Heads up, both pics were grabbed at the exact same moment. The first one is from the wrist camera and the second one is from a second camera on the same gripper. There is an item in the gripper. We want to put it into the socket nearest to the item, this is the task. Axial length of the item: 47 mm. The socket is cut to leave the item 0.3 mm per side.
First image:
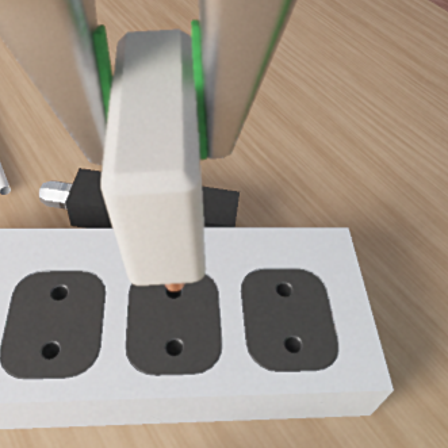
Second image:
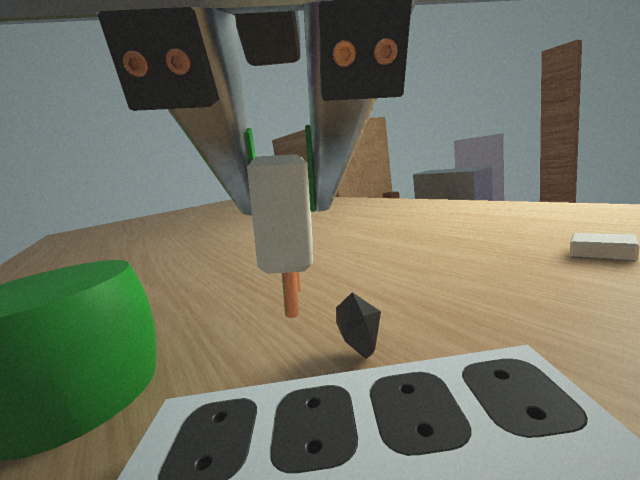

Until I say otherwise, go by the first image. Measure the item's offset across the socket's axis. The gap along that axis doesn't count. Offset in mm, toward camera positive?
4 mm
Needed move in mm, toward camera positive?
-4 mm
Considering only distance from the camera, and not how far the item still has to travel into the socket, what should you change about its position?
Move it farther from the camera
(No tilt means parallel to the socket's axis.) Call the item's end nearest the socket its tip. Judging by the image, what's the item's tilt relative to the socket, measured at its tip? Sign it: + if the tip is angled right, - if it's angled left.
5°
